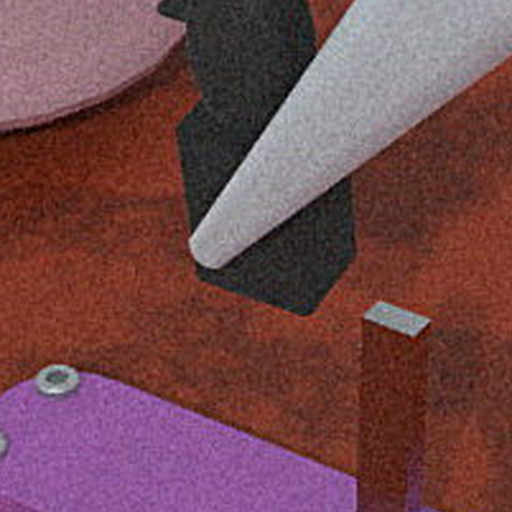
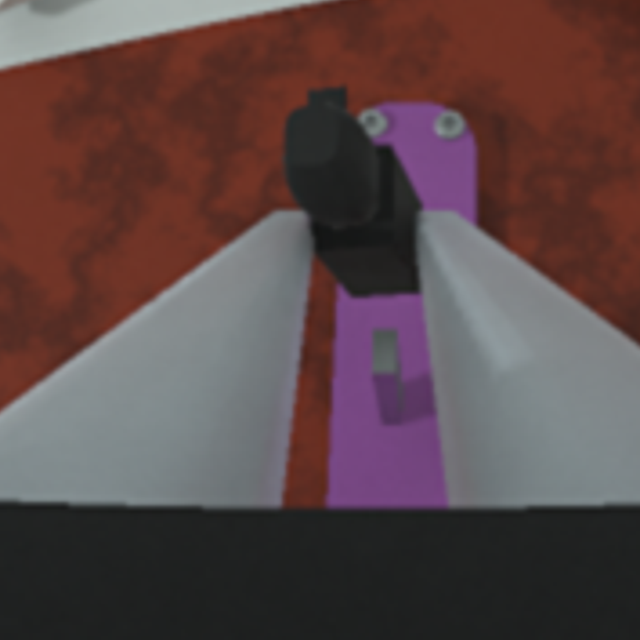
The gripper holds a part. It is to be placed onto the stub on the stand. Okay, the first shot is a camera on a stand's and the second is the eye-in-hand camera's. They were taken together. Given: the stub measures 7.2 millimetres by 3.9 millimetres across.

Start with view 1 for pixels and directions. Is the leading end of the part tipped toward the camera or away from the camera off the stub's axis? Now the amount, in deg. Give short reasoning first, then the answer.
Leading end at (277, 266)
30 mm back along its center line: (256, 81)
If it were straight, that would be at (279, 57)
The difference has a component of 21.6 px toward the camera
At about 4.64 px/mm, that's 21.6 / 4.64 = 4.7 mm
Its top leans asin(4.7 / 30) = 9° that way, so its leading end points away from the camera
=> Away, 9°
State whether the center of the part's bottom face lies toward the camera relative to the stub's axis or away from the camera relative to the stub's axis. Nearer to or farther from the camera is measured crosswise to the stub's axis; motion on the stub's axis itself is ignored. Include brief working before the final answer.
View 1: leading end at (277, 266), stub at (396, 318)
View 2: leading end at (386, 249), stub at (384, 350)
Let g be the gap along the axis, d the offset away from view 1's camera, and s the offset to the right in view 1
s ≈ -14.3 mm
In view 1 it looks 5.8 mm out along the axis: 0.79 g + 0.61 d + 0.02 s = 5.8
In view 2 it looks 2.7 mm across the axis (right is positive): 0.93 d + 0.36 s = 2.7
Solving: g = 1.2 mm, d = 8.4 mm
=> Away
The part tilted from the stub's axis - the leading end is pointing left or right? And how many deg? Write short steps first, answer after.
Leading end at (277, 266)
30 mm back along its center line: (256, 81)
If it were straight, that would be at (279, 57)
The difference has a component of 21.4 px left
At about 8.86 px/mm, that's 21.4 / 8.86 = 2.4 mm
Its top leans asin(2.4 / 30) = 5° that way, so its leading end points right
=> Right, 5°
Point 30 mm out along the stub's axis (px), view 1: (404, 108)
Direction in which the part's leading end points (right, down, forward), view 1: [-0.01, 0.73, 0.69]
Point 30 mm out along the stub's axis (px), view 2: (376, 295)
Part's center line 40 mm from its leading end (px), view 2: (324, 155)
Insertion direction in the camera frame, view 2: [0.05, 0.34, 0.94]
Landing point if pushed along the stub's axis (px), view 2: (386, 252)
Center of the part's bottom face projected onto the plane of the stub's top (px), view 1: (277, 274)
